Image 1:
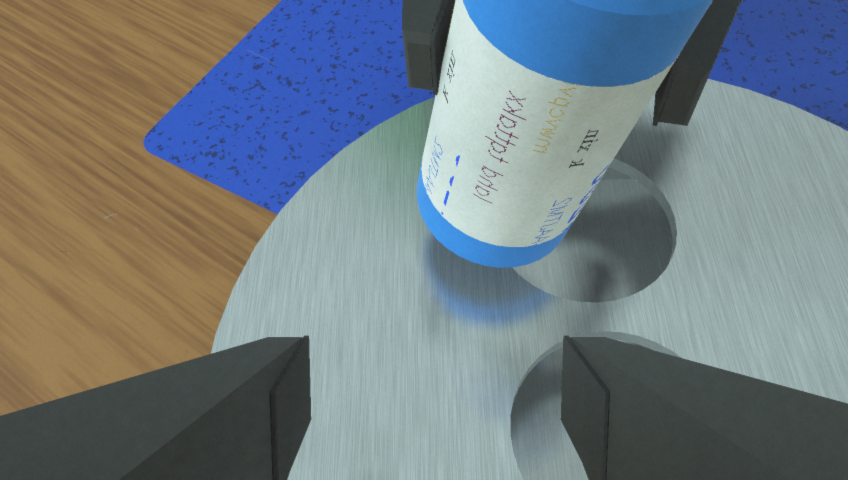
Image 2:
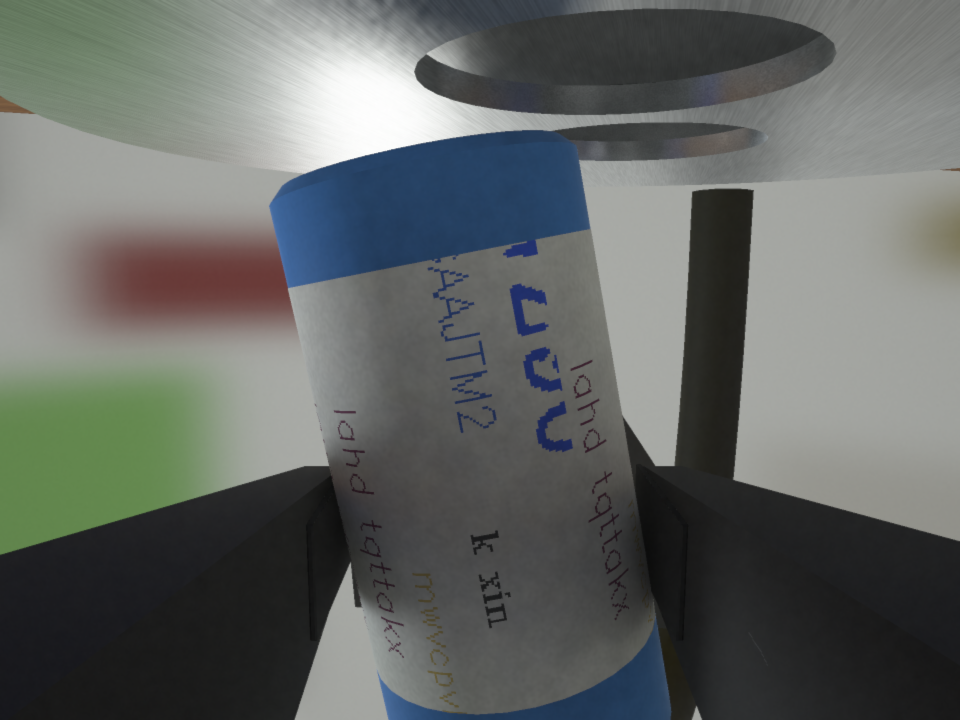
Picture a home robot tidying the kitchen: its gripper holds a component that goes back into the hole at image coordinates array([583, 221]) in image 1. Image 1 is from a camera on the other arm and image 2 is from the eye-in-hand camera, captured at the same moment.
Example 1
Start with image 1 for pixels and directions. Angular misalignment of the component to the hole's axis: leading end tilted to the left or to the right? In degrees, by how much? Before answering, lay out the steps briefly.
Leading end at [493, 201]
50 mm back along its center line: [541, 81]
If it were straight, that would be at [500, 72]
The difference has a component of 42.1 px to the right
At about 4.43 px/mm, that's 42.1 / 4.43 = 9.5 mm
Its tail end leans asin(9.5 / 50) = 11° that way, so its leading end points to the left
So: Left, 11°

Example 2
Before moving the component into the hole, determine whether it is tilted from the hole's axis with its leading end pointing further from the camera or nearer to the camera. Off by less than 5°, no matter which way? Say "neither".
neither
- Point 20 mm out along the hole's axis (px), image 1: [594, 181]
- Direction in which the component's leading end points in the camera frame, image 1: [-0.13, 0.49, 0.86]
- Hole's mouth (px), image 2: [614, 76]
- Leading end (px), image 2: [422, 166]
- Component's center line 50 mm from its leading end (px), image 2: [486, 486]
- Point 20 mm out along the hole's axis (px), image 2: [610, 224]
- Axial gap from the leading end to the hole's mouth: 11.2 mm
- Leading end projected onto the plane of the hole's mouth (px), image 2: [421, 86]
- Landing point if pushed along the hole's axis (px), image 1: [491, 222]

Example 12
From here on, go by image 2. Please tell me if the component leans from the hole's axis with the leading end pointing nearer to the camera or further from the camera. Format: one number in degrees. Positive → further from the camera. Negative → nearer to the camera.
-1
